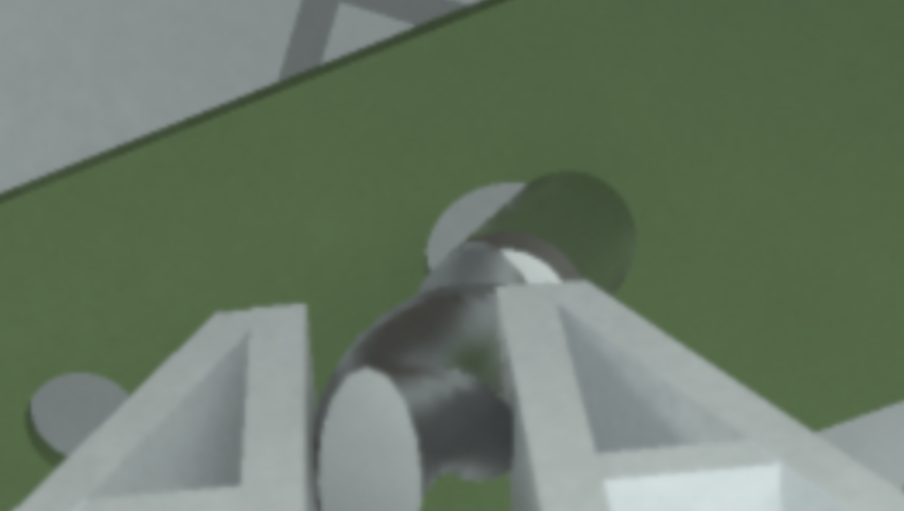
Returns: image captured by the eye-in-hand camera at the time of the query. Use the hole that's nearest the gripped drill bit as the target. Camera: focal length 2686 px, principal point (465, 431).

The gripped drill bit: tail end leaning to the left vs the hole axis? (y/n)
yes
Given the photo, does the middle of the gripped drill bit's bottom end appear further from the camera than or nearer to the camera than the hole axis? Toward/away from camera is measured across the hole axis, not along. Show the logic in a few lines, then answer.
Leading end at (569, 237), hole at (511, 263)
Gap along the axis ≈ 2.4 mm
Pushed straight in, it lands at (569, 223)
Its miss has a component of 39.1 px nearer to the camera
Scale that way ≈ 13.64 px/mm
Offset = 39.1 / 13.64 = 2.9 mm
=> nearer
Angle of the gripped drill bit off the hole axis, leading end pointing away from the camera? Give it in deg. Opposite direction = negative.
16
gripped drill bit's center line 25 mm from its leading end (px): (525, 291)
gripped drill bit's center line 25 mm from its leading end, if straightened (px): (575, 408)
